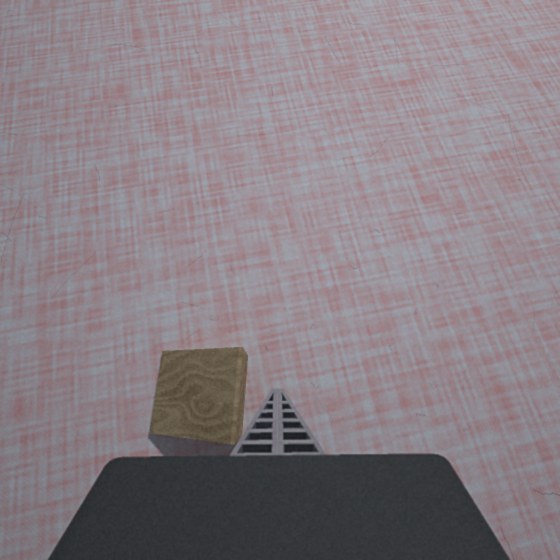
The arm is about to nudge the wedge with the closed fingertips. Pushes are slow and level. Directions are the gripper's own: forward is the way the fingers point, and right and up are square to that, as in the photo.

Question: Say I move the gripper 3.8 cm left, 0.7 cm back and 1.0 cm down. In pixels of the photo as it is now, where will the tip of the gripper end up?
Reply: (198, 429)

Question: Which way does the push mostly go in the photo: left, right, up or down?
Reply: left

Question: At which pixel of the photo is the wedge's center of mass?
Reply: (209, 392)

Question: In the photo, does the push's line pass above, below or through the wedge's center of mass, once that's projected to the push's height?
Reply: Below it

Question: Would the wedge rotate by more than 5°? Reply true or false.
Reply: true

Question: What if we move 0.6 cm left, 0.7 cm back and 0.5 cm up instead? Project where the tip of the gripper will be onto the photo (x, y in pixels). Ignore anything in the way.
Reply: (264, 401)

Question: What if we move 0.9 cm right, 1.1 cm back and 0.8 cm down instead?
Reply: (297, 430)

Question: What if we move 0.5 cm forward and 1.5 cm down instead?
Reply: (277, 419)

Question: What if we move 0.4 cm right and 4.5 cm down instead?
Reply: (285, 473)

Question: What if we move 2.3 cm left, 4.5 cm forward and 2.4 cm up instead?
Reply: (238, 321)

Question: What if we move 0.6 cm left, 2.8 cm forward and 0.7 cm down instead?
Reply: (266, 381)
